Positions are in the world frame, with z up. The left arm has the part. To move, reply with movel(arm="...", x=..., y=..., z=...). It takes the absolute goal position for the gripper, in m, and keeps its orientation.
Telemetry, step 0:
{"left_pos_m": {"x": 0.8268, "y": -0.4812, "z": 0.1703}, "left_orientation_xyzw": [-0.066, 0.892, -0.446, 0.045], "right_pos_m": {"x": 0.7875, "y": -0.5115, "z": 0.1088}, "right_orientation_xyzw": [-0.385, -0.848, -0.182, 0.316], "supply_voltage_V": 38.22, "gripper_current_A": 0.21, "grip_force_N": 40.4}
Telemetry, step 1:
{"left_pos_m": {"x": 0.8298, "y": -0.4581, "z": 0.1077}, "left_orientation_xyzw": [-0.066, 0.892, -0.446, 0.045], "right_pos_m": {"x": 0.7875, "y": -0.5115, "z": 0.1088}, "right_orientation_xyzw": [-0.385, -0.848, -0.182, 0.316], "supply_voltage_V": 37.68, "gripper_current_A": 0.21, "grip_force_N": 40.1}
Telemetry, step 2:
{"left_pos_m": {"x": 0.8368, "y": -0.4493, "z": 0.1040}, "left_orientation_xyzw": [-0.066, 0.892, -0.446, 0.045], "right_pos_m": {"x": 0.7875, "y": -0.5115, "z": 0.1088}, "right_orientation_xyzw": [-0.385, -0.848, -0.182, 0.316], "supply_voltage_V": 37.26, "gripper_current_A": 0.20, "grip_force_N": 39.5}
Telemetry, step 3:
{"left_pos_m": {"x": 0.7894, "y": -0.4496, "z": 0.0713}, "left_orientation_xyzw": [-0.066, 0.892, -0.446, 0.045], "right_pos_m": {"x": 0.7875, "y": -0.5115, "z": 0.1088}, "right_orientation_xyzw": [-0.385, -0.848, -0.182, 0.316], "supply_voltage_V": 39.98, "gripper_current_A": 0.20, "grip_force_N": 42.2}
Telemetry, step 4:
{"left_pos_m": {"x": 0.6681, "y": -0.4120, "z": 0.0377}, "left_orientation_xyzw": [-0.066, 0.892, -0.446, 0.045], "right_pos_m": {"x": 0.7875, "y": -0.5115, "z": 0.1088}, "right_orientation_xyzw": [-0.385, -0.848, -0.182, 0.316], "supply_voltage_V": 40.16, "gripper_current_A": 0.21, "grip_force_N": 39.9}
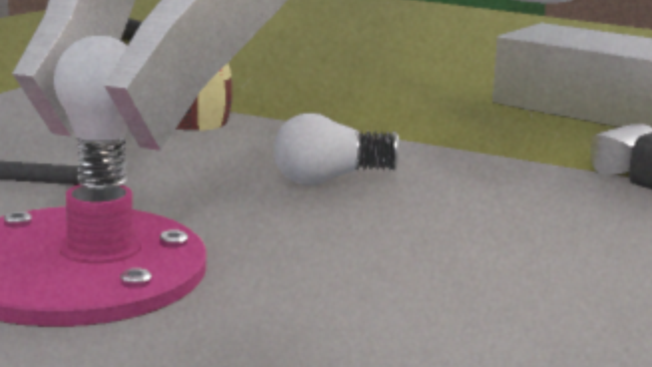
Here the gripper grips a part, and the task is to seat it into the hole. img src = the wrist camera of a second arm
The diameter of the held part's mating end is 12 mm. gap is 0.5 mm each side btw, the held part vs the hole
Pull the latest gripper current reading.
0.21 A
